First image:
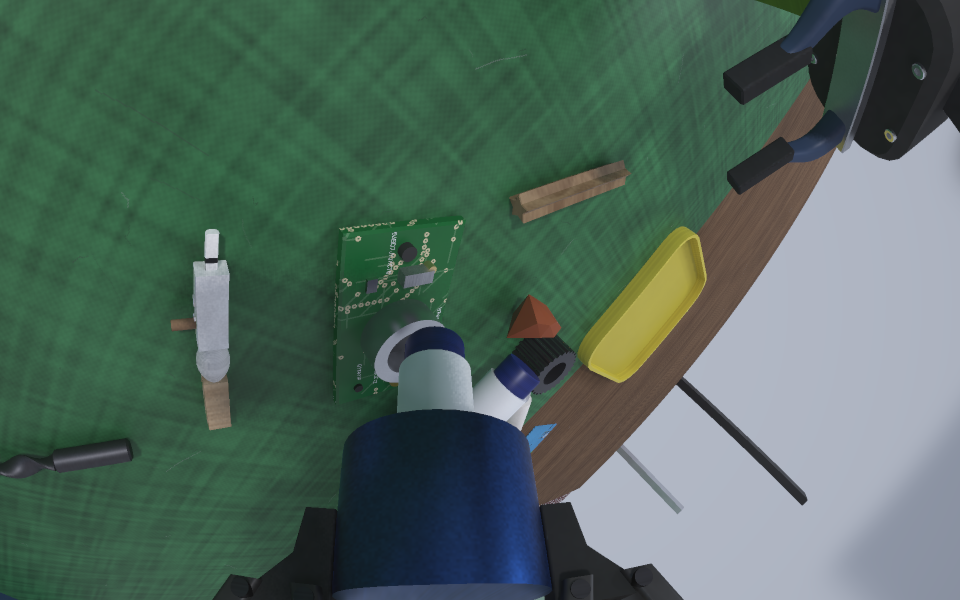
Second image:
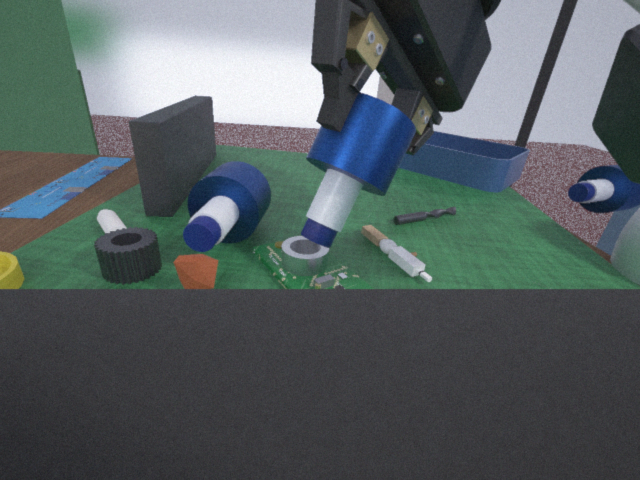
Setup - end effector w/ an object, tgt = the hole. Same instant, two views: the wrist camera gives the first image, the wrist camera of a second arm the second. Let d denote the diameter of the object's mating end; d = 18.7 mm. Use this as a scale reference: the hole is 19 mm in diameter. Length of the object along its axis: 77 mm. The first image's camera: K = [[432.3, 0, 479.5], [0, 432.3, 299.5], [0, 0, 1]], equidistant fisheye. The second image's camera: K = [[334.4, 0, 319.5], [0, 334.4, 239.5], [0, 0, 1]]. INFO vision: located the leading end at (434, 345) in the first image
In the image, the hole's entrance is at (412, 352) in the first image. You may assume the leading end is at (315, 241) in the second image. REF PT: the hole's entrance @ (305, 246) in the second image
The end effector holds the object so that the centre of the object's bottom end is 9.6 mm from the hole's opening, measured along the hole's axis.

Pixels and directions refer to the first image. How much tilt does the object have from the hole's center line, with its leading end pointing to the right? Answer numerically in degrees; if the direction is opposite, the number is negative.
28

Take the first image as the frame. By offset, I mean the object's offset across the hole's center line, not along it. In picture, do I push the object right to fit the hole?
No

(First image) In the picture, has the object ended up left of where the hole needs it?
No

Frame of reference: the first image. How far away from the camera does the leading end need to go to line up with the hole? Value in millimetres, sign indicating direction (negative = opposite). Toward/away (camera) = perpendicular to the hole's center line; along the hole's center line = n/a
9.1

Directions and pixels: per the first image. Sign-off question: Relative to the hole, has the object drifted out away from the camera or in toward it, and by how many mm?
In toward the camera, 9.1 mm

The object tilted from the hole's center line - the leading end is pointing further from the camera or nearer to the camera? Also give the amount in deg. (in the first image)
12° further

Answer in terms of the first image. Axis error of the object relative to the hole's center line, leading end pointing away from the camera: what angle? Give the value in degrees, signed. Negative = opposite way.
12
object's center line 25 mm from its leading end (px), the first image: (435, 412)
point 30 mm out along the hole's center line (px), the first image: (459, 416)
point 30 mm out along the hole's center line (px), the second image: (308, 200)
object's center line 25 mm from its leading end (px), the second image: (334, 201)
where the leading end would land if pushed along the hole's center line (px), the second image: (314, 255)
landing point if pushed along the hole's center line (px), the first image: (419, 326)
